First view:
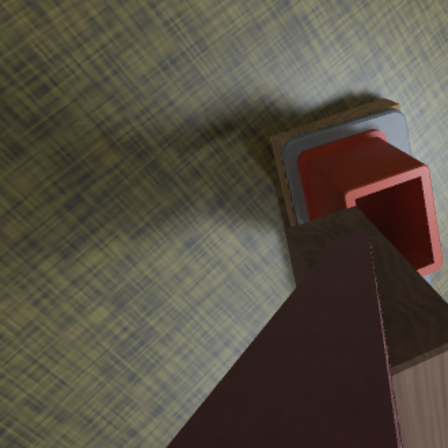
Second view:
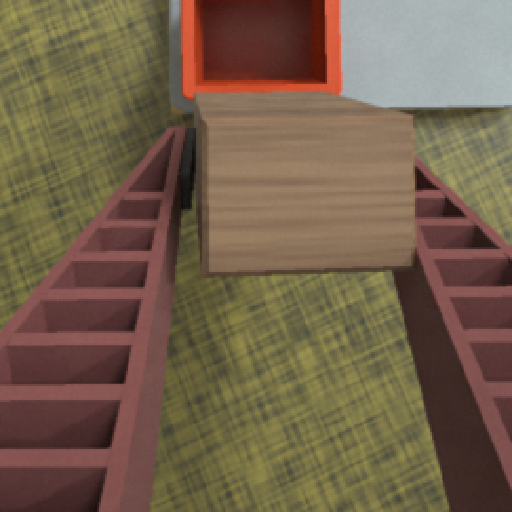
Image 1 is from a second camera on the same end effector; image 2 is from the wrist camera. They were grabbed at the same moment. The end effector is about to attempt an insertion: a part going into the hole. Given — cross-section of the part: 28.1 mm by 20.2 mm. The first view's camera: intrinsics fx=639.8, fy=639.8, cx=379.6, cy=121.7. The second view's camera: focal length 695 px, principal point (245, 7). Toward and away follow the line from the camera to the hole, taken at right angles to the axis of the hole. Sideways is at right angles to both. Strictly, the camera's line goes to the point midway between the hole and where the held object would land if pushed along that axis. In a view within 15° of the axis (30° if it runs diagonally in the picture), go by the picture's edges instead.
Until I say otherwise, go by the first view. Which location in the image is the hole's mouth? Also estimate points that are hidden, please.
(396, 232)
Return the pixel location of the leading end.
(327, 259)
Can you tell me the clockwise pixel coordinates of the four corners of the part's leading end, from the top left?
(287, 229), (351, 208), (363, 287), (303, 310)
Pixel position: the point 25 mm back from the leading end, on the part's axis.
(364, 310)
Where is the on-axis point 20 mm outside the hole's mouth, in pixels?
(430, 261)
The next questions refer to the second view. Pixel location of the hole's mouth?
(260, 36)
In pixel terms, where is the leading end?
(260, 138)
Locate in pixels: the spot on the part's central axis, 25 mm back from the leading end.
(275, 156)
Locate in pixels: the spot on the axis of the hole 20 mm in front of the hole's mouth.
(263, 33)
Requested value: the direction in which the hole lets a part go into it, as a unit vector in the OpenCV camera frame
[0.00, 0.07, 1.00]
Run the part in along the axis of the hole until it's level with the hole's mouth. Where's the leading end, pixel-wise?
(259, 138)
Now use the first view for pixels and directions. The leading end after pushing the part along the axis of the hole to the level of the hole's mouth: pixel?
(325, 257)
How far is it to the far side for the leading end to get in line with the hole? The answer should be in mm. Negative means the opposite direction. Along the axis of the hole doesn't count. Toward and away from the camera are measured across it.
11
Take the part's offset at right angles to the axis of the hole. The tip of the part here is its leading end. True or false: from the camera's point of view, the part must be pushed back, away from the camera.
True
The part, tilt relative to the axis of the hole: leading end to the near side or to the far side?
Near side
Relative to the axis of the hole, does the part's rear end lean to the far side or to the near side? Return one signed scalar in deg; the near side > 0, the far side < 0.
-4
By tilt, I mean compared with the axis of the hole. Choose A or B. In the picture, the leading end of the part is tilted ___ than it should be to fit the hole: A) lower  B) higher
B
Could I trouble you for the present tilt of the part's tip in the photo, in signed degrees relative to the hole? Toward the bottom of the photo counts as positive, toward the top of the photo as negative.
-3°
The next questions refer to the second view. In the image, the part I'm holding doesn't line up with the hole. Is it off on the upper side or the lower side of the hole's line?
lower
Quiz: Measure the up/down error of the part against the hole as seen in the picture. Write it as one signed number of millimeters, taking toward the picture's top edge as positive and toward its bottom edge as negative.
-22 mm
